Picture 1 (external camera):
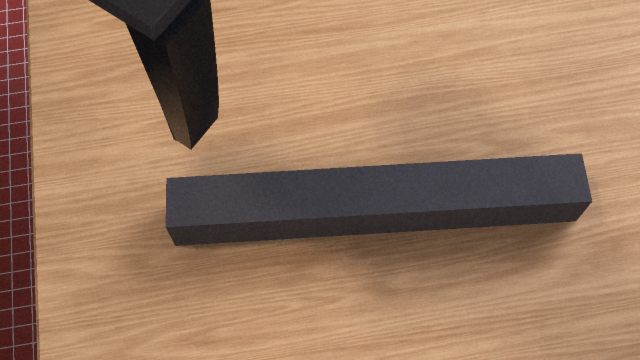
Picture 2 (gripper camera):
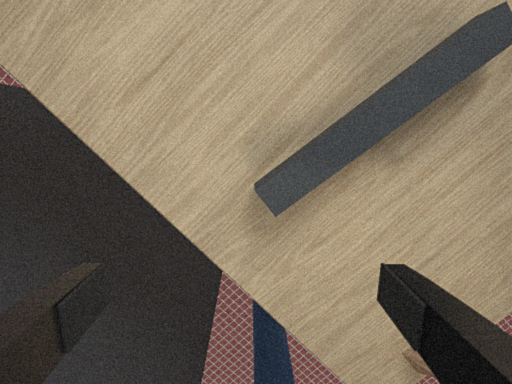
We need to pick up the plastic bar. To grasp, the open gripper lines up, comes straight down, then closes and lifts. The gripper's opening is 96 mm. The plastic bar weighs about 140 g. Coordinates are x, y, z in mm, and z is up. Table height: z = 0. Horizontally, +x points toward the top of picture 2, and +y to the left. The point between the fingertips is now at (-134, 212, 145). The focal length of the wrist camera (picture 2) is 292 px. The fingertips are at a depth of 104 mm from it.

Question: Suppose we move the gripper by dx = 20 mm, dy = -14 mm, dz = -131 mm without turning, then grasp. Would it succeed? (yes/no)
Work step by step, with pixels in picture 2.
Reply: Open fingertips: (203, 170) and (326, 171)
Their height above the table: 14 mm
Way in: a finger hits the plastic bar at (331, 176).
Answer: no

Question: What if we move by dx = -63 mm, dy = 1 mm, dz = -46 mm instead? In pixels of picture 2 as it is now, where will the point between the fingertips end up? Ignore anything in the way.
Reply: (246, 341)

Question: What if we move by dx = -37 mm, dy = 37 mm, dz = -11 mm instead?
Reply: (158, 349)

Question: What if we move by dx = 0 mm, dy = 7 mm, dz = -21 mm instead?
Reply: (230, 256)

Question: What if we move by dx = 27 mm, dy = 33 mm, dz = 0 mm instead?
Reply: (148, 208)

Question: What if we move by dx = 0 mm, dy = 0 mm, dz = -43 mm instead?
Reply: (246, 236)

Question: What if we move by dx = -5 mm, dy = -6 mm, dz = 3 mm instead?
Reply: (261, 299)
